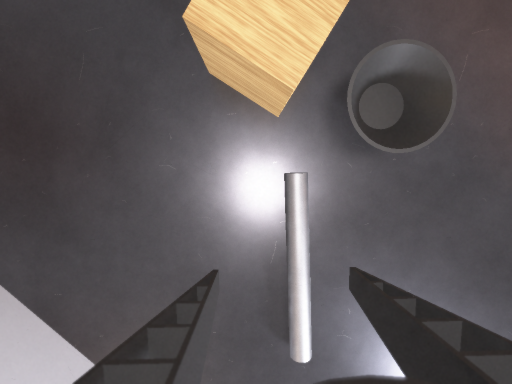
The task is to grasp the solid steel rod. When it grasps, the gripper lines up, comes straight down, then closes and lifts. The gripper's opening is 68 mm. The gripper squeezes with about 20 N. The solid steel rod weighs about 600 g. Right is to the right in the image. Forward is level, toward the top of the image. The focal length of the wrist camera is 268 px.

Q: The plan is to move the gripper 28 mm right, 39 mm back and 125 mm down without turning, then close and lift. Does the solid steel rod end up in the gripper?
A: Yes.
